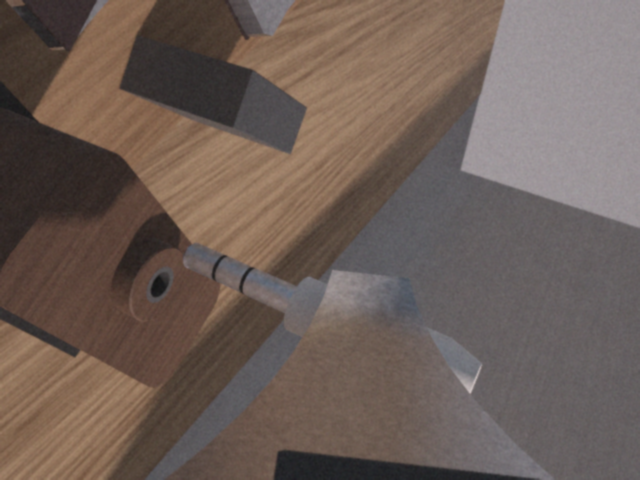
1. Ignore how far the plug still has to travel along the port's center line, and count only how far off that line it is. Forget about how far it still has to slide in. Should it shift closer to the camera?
No

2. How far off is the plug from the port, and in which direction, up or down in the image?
9.7 mm up

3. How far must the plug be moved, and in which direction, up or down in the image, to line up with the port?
9.7 mm down

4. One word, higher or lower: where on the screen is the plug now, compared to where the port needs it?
higher
